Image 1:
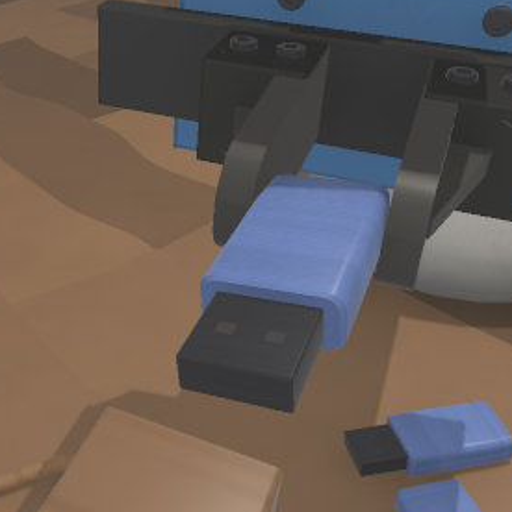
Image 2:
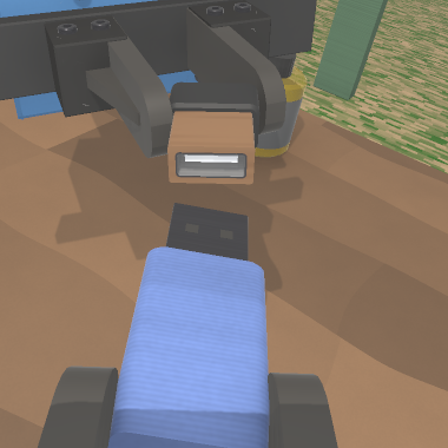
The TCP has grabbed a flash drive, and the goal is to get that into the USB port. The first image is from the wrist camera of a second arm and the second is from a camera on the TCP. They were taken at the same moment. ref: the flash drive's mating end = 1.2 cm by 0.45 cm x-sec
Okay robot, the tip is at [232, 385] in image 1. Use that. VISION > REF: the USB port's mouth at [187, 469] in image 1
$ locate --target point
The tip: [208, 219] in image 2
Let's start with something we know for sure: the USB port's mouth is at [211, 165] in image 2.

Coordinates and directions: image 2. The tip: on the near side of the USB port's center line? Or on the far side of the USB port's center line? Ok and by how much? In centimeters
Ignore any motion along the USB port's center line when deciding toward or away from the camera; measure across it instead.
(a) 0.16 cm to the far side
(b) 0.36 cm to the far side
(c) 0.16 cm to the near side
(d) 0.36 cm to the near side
a

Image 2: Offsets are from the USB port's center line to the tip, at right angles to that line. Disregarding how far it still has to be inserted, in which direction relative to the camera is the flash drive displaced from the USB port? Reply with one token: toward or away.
away
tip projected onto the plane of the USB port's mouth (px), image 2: [211, 172]
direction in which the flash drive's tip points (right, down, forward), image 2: [0.05, -0.52, 0.85]

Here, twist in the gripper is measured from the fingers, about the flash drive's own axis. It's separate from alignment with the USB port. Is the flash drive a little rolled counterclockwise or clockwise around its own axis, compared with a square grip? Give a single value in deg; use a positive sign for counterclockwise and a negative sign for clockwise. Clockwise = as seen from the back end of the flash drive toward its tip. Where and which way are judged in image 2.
-8
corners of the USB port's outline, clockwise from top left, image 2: [177, 153], [245, 155], [244, 176], [177, 175]

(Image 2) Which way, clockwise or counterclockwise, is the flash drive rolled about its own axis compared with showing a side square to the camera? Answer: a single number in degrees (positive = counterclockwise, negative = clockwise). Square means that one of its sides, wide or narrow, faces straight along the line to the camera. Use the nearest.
-6
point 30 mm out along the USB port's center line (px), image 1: [280, 280]
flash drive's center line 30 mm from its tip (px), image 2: [193, 386]

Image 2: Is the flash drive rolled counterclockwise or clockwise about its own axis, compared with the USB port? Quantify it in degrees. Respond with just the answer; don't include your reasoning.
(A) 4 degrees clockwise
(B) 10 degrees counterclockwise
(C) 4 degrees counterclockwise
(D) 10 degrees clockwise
D

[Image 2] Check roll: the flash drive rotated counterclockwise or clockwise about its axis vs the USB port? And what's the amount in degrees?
clockwise, 10 degrees

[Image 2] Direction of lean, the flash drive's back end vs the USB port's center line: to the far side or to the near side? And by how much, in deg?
near side, 1 degree

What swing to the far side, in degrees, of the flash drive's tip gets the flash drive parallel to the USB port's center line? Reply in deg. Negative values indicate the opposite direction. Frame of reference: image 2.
-1
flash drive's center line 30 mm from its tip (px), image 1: [312, 232]
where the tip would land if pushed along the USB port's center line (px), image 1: [185, 481]

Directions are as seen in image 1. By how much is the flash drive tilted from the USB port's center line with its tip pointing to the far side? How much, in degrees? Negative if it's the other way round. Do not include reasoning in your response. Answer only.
1

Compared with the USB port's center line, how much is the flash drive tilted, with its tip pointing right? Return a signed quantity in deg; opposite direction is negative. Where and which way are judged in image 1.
-1
